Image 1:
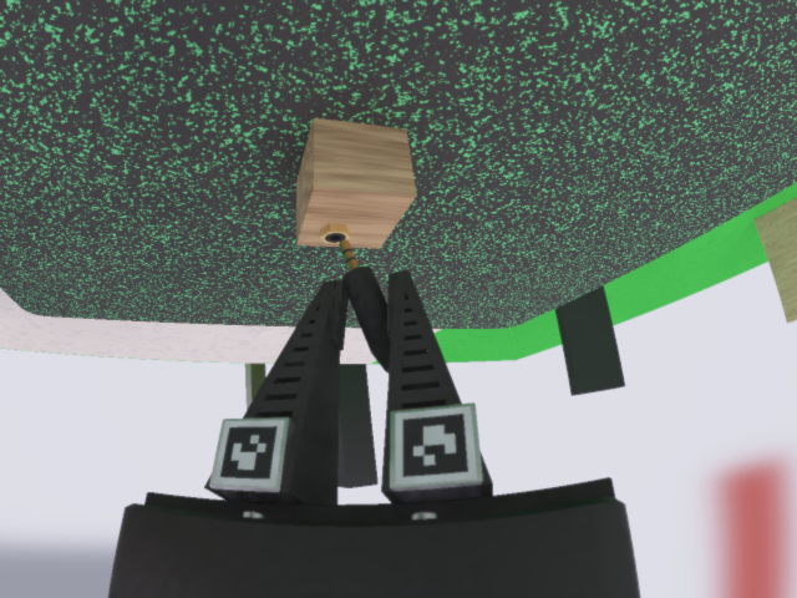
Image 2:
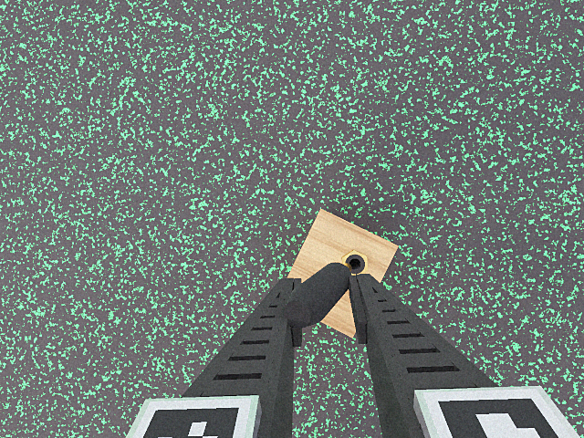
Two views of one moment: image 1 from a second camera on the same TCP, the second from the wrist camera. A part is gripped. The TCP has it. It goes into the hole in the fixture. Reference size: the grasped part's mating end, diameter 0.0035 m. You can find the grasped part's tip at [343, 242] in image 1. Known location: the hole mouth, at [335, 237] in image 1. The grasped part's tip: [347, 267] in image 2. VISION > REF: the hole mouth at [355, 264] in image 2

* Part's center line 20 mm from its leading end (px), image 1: [363, 291]
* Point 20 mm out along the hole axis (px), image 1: [338, 294]
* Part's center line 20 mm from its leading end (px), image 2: [330, 283]
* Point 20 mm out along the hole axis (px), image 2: [360, 271]
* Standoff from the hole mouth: 2.6 mm
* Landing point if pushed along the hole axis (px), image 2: [346, 266]
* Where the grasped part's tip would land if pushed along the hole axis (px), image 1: [342, 235]
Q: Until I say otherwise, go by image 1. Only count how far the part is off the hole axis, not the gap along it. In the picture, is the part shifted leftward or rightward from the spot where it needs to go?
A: It's shifted rightward.
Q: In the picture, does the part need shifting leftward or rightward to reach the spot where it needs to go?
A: It needs shifting leftward.
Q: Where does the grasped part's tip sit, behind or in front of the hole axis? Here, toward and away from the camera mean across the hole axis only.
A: In front
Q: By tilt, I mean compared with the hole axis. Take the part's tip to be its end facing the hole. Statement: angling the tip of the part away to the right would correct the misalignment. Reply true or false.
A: true
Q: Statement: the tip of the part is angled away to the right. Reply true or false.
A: false
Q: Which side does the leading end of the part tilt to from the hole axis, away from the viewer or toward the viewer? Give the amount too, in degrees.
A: 10 degrees away
